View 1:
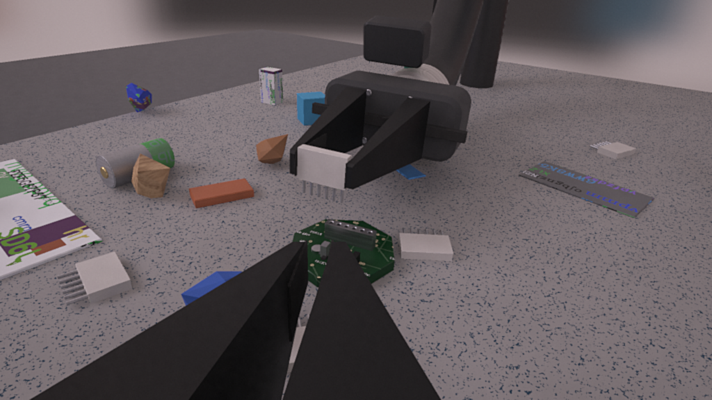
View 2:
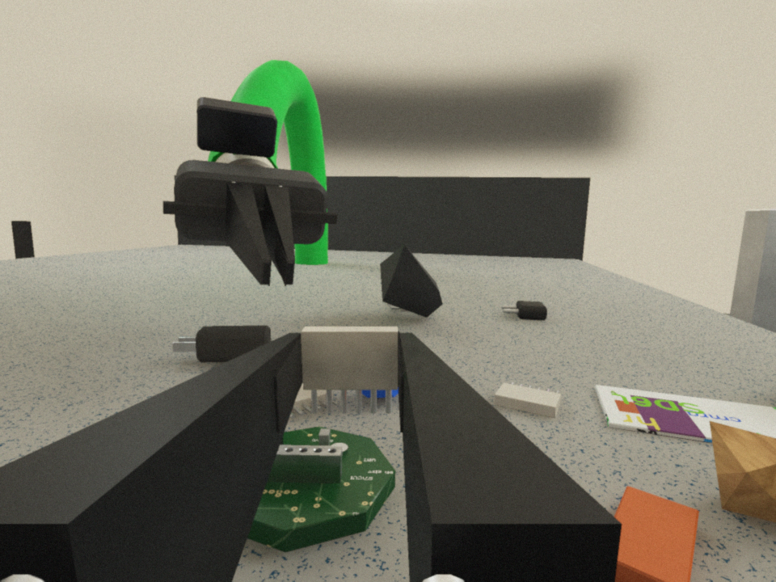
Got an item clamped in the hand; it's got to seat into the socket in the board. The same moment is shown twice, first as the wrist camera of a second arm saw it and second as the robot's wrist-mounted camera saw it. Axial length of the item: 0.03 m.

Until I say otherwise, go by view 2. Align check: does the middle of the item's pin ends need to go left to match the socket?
Yes

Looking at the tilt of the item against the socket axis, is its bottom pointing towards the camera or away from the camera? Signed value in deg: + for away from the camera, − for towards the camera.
2

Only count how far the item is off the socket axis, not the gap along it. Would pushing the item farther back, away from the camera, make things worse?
No

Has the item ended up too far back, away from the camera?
No
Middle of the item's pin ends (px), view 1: (322, 197)
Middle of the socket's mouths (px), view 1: (350, 227)
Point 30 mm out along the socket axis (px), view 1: (352, 182)
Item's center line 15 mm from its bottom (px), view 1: (323, 174)
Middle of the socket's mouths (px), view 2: (296, 449)
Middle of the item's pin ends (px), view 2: (351, 412)
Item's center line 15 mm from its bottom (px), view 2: (350, 371)
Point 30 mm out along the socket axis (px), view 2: (295, 368)
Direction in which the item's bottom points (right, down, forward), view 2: [0.00, 0.98, 0.20]
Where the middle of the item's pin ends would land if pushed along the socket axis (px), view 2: (351, 452)
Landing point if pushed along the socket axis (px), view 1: (322, 218)

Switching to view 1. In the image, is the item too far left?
Yes
